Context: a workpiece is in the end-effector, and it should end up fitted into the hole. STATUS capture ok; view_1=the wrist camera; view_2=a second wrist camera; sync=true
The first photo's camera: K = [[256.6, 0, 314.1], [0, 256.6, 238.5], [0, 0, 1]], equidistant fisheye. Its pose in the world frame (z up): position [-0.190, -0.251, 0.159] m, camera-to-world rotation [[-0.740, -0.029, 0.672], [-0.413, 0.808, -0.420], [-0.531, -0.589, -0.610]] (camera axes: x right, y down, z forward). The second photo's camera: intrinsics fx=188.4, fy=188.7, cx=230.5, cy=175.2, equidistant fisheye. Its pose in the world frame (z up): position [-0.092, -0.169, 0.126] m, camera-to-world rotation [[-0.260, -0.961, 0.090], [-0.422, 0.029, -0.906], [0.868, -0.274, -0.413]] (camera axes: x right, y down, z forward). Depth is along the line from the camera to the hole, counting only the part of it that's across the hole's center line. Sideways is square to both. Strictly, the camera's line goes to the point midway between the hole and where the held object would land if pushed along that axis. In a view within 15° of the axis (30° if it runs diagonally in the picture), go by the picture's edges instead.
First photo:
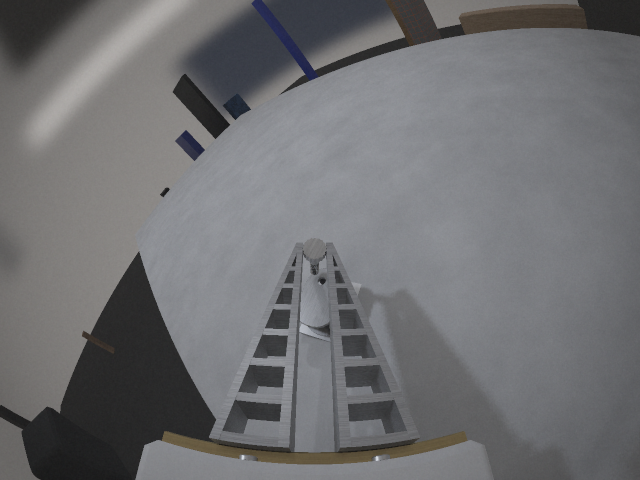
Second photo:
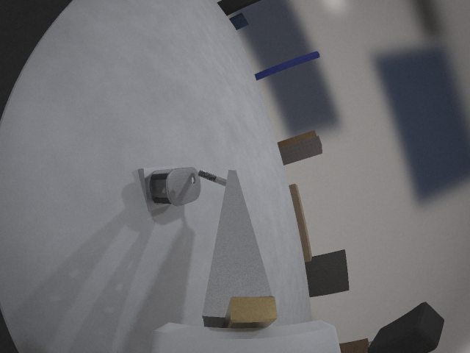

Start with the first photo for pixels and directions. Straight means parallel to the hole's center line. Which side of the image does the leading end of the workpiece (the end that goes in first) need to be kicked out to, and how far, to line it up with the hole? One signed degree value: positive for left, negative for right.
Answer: -13°
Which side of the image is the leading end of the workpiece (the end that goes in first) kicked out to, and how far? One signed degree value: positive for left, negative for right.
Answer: 13°
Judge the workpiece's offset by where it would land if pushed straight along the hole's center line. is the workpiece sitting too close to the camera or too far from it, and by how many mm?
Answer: too far from the camera, 7 mm
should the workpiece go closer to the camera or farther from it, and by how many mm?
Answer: closer to the camera, 7 mm
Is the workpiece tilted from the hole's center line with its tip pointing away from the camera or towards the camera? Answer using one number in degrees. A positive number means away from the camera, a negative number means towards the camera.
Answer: +17
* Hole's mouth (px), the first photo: [321, 281]
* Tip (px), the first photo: [314, 271]
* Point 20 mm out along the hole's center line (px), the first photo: [311, 267]
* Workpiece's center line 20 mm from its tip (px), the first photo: [314, 259]
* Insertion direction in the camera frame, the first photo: [0.34, 0.58, 0.74]
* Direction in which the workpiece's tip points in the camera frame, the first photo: [0.00, 0.50, 0.87]
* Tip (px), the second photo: [199, 172]
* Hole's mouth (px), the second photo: [193, 180]
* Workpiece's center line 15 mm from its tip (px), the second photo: [213, 178]
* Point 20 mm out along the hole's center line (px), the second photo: [213, 179]
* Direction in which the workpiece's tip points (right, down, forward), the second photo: [-0.88, -0.32, 0.36]
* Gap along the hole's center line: 5 mm
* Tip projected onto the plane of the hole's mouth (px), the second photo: [195, 173]
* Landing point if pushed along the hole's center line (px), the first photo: [316, 274]
